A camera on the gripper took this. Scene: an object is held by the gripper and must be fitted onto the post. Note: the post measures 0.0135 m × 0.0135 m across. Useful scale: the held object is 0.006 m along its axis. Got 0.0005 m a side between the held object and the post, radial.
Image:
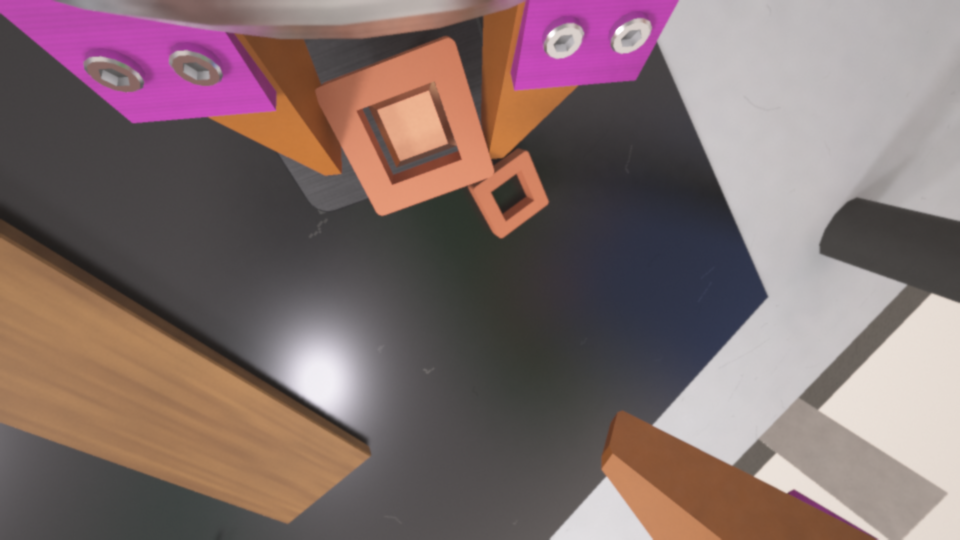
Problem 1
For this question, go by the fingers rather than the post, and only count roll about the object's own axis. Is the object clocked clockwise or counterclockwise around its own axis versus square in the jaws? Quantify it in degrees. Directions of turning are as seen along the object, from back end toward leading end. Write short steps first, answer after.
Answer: Across its leading end, its midline runs from (352, 150) to (472, 106)
Square in the fingers, that would run from (346, 134) to (475, 122)
So it's rolled about 14° counterclockwise
Answer: counterclockwise, 14 degrees
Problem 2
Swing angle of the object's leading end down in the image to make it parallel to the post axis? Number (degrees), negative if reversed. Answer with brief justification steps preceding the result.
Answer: Leading end at (412, 128)
10 mm back along its center line: (411, 142)
If it were straight, that would be at (411, 142)
The difference has a component of 0.1 px up in the image
At about 5.79 px/mm, that's 0.1 / 5.79 = 0.0 mm
Its back end leans asin(0.0 / 10) = 0° that way
Answer: 0
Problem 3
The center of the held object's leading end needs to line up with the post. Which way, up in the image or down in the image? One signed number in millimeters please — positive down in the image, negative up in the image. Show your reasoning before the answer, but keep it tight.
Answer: Leading end at (412, 128), post at (413, 127)
Gap along the axis ≈ 0.2 mm
Pushed straight on, it lands at (412, 128)
Its miss has a component of 0.8 px down in the image
Scale that way ≈ 5.27 px/mm
Offset = 0.8 / 5.27 = 0.2 mm
Answer: -0.2
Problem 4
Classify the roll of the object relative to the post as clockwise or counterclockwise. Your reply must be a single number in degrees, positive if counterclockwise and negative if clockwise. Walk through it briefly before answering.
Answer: Across its leading end, its midline runs from (352, 150) to (472, 106)
Matched to the post, that would run from (352, 150) to (472, 106)
So it's rolled about 0°
Answer: 0
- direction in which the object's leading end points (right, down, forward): [-0.14, -0.56, 0.82]
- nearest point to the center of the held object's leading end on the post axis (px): (413, 127)
